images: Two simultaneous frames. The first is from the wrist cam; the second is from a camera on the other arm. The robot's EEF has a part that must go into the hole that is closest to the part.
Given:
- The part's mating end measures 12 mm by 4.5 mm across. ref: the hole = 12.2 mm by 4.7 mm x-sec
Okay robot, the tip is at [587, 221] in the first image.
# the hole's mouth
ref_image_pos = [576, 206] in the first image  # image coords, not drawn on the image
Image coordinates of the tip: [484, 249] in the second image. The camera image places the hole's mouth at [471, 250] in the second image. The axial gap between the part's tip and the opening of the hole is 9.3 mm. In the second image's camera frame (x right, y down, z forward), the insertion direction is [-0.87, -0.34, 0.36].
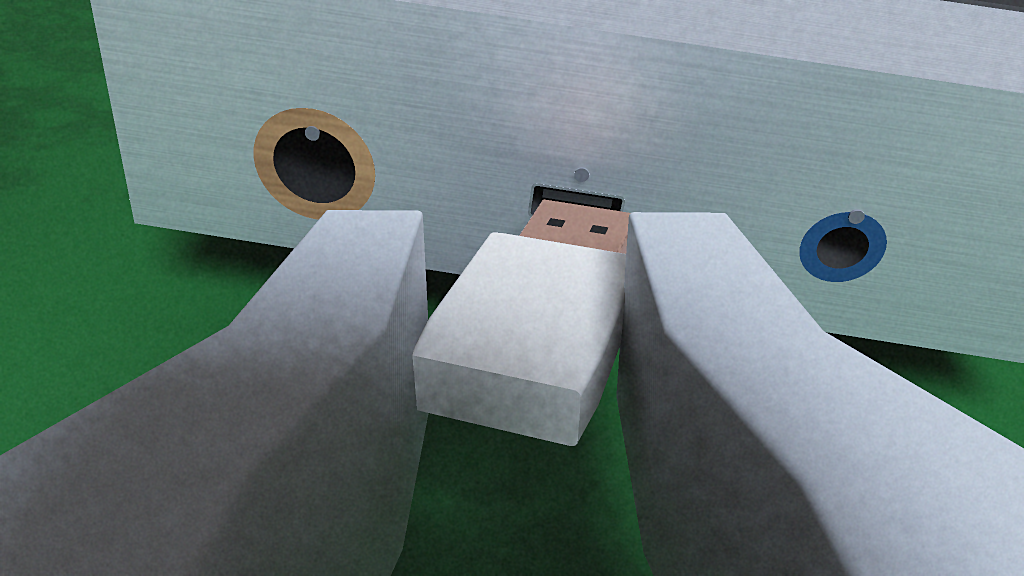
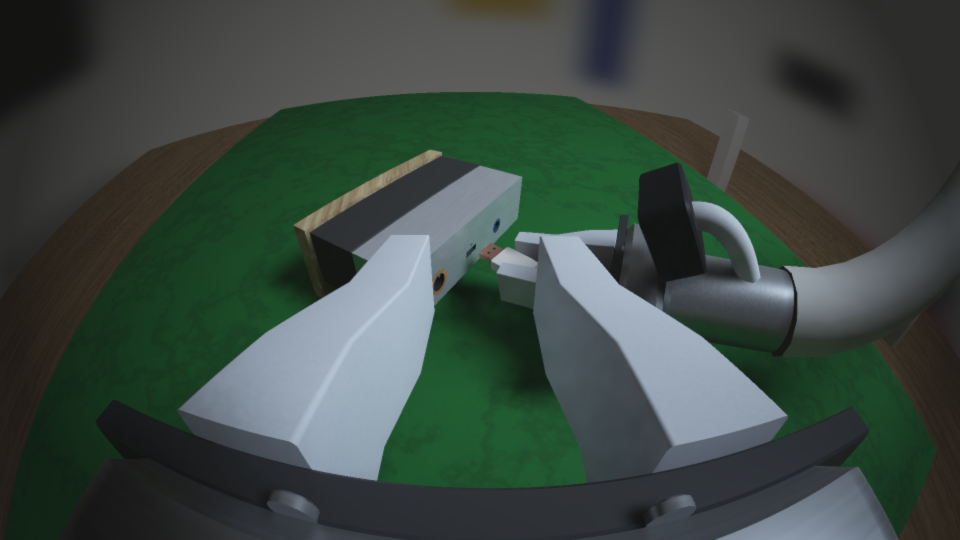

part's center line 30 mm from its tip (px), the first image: [513, 359]
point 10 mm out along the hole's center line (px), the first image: [571, 245]
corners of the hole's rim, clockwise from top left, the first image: [534, 185], [622, 198], [616, 228], [530, 214]
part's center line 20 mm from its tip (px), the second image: [509, 262]
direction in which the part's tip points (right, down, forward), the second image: [-0.75, -0.43, 0.50]
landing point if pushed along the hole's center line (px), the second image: [472, 245]
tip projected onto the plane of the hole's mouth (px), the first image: [590, 186]

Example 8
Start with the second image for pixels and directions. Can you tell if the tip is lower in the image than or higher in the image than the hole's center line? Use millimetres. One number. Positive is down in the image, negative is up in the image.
-3.6

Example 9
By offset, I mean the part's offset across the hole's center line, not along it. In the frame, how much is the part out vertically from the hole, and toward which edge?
3.6 mm, toward the top edge

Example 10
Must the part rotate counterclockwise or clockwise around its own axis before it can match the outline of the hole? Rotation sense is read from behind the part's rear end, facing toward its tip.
clockwise

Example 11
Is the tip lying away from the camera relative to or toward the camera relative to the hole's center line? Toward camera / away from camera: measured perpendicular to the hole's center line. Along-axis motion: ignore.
toward

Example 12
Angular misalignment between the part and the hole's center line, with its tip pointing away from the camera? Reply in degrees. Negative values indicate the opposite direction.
9.9

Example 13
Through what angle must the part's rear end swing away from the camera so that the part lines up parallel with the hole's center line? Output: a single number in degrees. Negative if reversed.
9.9

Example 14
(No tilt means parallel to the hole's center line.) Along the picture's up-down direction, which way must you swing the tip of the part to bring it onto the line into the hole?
Downward

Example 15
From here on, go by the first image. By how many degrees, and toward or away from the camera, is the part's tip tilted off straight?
2.3 degrees, away from the camera.

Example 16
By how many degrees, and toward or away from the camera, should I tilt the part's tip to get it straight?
2.3 degrees, toward the camera.

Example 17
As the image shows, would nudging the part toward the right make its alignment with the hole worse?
Yes

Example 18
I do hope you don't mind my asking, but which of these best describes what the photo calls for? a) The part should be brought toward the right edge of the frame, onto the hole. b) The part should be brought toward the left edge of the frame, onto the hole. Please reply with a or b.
b

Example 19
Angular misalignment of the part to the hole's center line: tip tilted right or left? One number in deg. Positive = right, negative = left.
11.5

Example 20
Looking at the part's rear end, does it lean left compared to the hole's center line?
yes
